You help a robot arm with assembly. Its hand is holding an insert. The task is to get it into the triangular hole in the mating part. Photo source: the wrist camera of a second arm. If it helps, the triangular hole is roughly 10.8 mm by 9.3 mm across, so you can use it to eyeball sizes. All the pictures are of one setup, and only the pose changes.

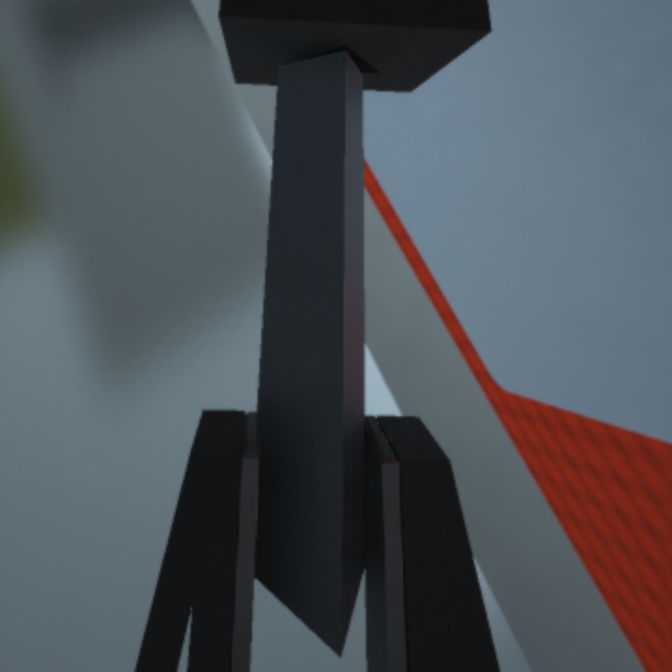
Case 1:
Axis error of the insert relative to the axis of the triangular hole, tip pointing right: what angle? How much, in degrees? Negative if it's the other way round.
1
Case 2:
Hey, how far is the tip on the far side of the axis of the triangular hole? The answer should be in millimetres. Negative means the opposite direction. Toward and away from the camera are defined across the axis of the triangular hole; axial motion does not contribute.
-3.1
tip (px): x=328, y=65

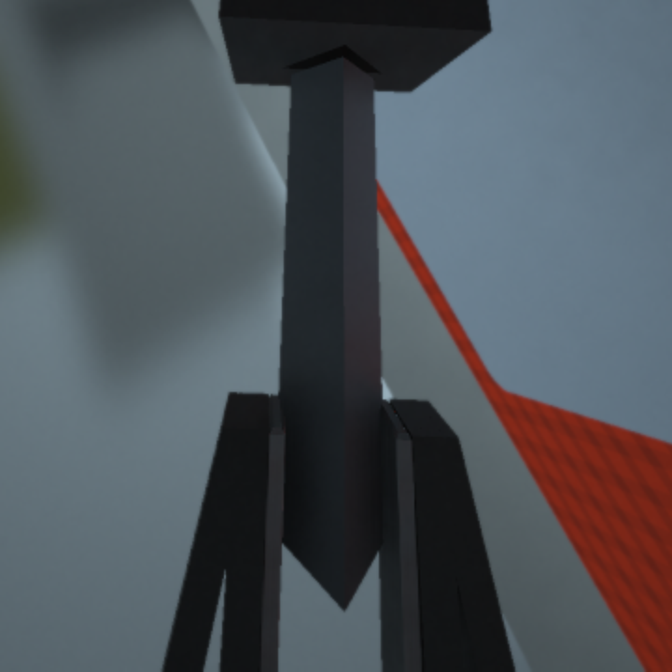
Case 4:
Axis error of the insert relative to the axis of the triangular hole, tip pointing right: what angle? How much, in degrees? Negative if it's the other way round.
0
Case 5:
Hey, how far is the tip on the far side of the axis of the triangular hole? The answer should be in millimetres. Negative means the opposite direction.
0.0
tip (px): x=335, y=70

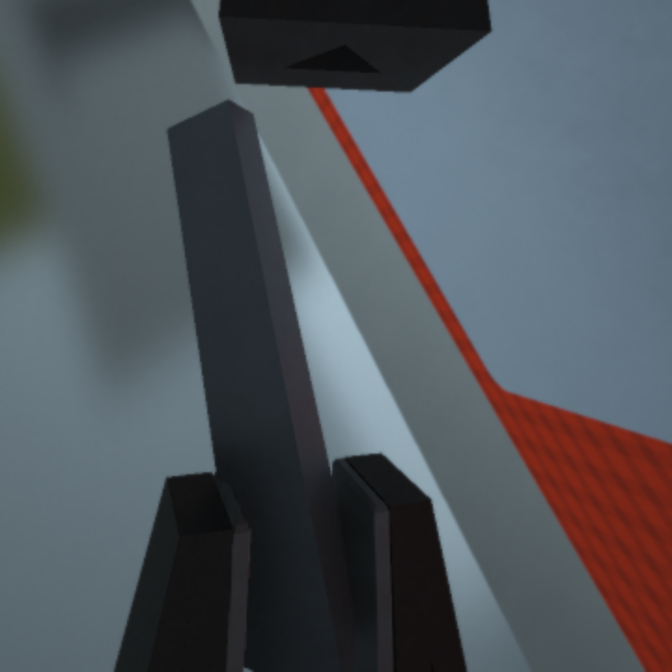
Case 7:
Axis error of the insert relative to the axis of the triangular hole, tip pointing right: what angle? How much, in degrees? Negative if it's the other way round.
-16
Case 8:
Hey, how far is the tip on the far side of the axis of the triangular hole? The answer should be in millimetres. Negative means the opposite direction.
-1.1
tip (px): x=216, y=114

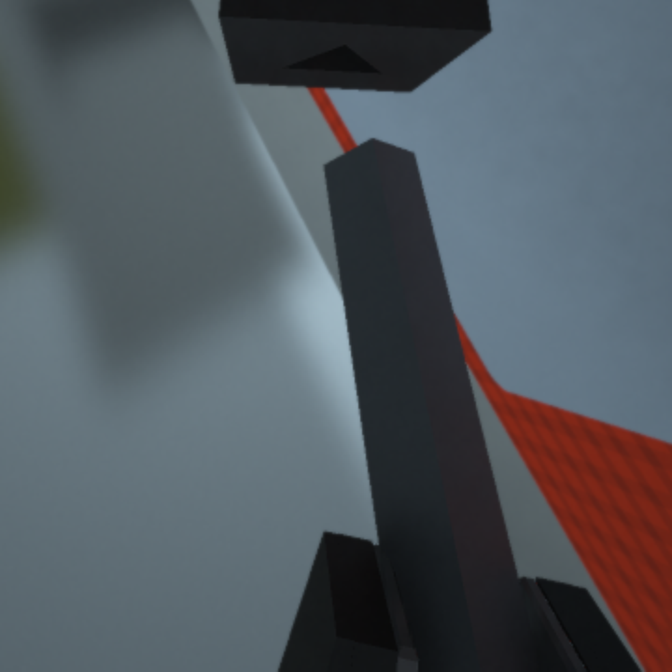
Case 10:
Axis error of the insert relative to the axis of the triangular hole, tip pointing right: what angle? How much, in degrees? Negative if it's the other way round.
-10
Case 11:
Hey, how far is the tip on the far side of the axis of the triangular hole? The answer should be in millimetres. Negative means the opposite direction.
-1.3
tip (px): x=369, y=152

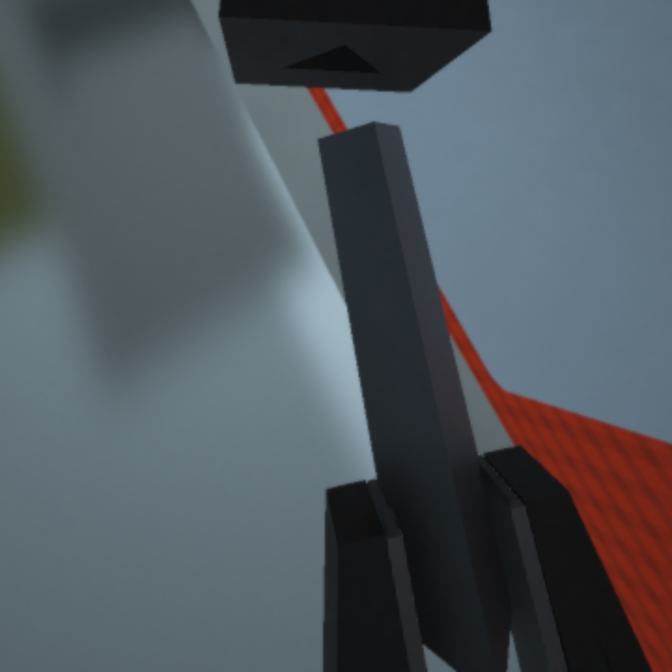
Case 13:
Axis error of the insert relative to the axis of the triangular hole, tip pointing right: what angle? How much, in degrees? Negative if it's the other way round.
-11
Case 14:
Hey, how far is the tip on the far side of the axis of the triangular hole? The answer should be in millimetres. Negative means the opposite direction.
1.7
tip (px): x=363, y=129

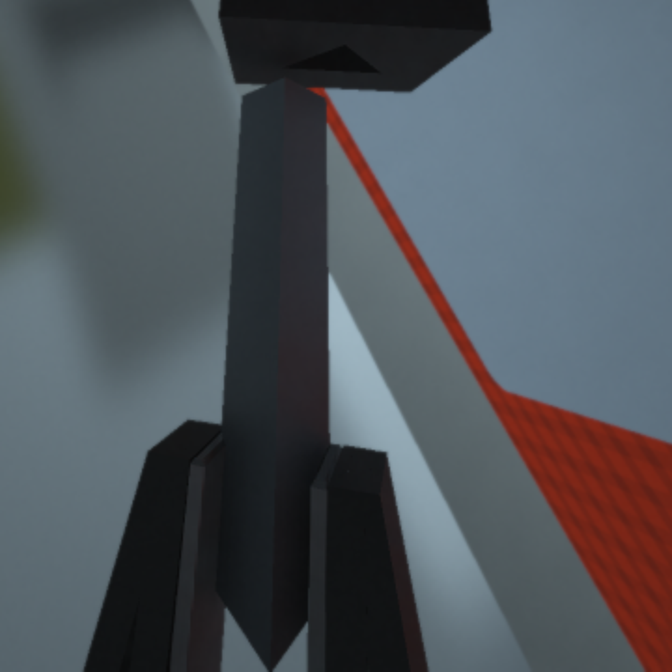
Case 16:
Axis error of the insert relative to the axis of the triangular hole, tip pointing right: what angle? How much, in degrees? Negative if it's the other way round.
-1
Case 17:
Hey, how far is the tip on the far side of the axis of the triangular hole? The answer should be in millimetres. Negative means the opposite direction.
-0.3
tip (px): x=284, y=91

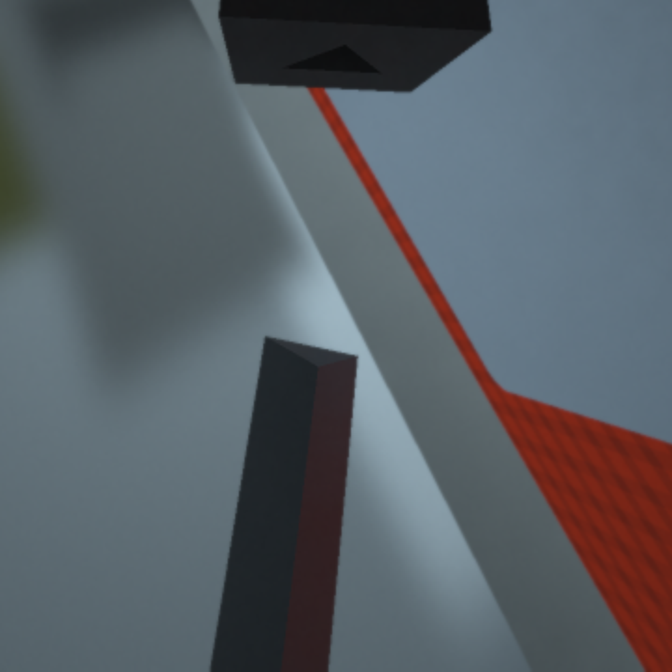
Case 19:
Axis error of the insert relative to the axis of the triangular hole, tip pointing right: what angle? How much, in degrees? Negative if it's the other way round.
7
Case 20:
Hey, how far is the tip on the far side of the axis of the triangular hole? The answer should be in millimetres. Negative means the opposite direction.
3.4
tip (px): x=313, y=352
